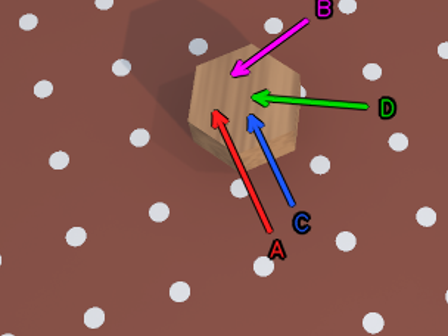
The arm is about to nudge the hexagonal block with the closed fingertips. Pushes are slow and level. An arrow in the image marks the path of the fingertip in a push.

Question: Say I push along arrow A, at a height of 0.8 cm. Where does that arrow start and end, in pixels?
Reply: From [269, 230] to [215, 113]

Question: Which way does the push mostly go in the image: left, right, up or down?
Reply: up

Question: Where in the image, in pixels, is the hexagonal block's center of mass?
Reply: [246, 108]

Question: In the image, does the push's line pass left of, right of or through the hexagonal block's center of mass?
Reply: Left of it

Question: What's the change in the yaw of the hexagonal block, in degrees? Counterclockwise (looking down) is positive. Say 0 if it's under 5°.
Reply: -27
